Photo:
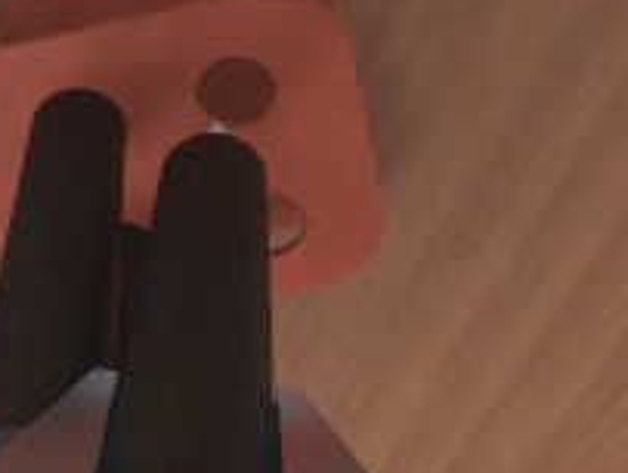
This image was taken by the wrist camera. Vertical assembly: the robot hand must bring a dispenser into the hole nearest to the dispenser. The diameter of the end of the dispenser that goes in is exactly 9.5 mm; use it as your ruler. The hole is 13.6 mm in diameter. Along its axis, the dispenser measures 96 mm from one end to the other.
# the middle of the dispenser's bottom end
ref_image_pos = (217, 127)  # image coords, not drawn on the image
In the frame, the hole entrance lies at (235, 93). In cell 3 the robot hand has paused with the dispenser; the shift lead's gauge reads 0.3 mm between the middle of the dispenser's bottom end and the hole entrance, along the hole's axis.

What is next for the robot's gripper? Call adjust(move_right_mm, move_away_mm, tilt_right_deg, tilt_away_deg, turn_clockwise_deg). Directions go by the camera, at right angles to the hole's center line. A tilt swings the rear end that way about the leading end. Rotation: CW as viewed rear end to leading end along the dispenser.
adjust(3.7, -5.9, 4, 7, 0)

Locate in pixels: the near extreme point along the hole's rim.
(231, 56)

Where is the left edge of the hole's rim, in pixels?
(195, 97)

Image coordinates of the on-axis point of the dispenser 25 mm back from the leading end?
(212, 193)

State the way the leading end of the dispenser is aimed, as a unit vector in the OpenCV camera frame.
[0.09, -0.28, 0.96]

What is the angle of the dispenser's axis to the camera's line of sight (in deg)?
22.6

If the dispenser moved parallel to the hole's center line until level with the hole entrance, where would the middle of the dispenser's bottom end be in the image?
(217, 126)
